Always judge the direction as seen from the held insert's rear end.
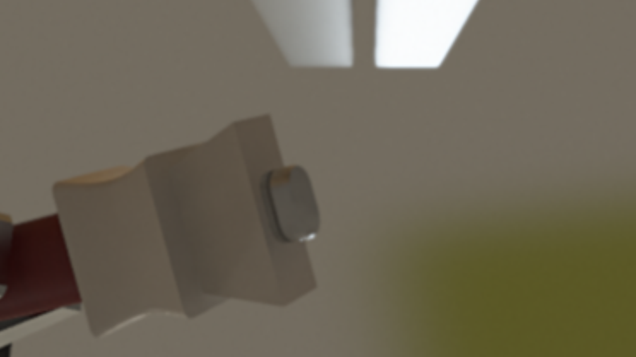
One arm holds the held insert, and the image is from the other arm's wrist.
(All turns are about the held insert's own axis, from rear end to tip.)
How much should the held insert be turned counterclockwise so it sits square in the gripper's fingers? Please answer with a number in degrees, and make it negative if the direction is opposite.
26
